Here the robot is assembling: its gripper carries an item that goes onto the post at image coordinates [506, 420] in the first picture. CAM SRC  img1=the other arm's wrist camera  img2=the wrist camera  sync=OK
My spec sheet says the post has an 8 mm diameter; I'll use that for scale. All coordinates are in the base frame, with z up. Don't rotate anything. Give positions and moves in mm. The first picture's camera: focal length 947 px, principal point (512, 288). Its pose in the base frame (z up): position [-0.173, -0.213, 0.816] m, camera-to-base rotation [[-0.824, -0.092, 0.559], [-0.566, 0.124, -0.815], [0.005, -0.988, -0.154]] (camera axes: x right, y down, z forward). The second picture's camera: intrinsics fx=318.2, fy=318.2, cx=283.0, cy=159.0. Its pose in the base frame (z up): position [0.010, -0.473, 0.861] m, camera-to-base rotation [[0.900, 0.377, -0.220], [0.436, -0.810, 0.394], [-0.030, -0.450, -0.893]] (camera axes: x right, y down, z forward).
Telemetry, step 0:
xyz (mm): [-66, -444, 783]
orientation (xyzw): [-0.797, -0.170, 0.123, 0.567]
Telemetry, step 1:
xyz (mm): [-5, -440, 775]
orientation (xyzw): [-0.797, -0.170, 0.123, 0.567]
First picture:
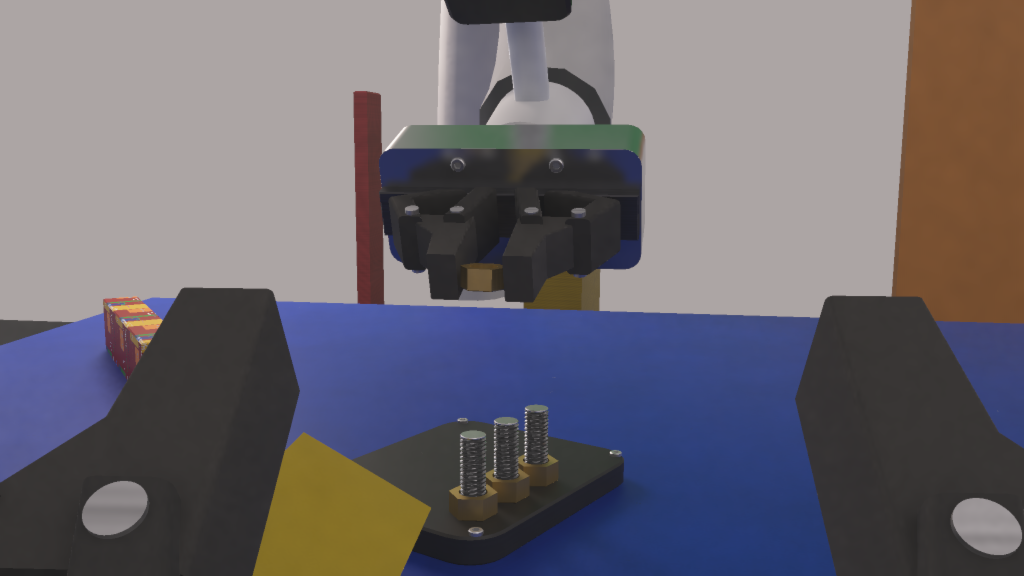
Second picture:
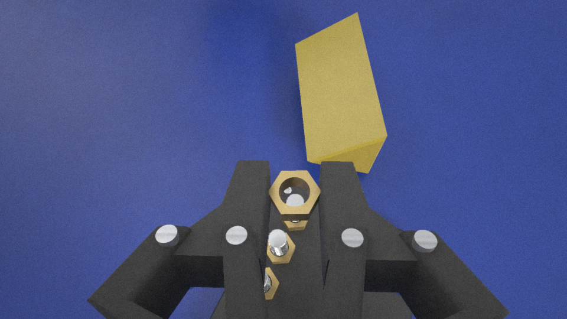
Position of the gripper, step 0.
[-66, -444, 783]

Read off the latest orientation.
[-0.797, -0.170, 0.123, 0.567]

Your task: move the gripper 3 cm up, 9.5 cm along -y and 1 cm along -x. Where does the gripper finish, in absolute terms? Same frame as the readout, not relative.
[-15, -535, 805]
